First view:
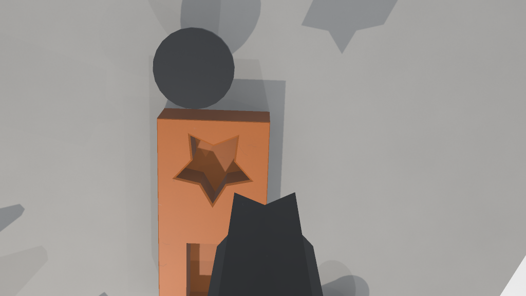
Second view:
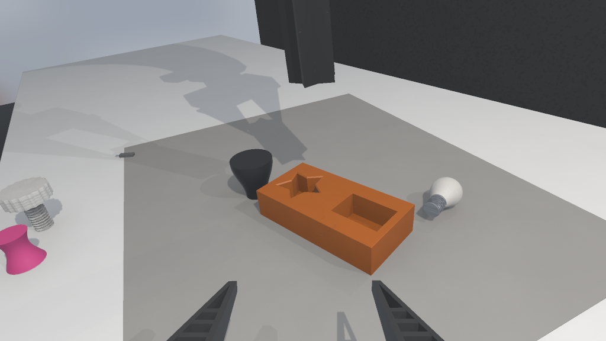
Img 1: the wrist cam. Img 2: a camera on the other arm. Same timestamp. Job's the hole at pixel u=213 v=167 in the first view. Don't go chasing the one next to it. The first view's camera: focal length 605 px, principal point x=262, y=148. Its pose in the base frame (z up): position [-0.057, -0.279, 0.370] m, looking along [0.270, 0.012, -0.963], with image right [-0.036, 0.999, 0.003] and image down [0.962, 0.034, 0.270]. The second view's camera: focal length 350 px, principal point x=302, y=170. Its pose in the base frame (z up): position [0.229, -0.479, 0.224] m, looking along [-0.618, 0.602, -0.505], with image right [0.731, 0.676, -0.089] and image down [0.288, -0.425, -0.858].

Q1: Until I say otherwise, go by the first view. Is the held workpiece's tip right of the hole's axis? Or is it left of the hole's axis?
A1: Right

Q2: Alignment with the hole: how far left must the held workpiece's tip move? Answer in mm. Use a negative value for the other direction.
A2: 27.2

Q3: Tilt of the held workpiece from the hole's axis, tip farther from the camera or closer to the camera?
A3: Farther

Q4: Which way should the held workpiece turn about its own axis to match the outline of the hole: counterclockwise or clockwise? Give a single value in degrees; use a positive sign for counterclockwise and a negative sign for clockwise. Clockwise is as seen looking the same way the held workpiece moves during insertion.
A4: -2
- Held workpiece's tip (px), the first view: x=264, y=231
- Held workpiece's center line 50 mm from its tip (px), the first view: x=265, y=288
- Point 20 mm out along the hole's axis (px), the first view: x=210, y=179
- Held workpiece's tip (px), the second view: x=314, y=80
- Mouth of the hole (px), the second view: x=301, y=184
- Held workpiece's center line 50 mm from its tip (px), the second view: x=307, y=12
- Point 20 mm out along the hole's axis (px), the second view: x=299, y=164
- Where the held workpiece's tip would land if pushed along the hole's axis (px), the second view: x=320, y=170
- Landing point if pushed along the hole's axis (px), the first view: x=264, y=168
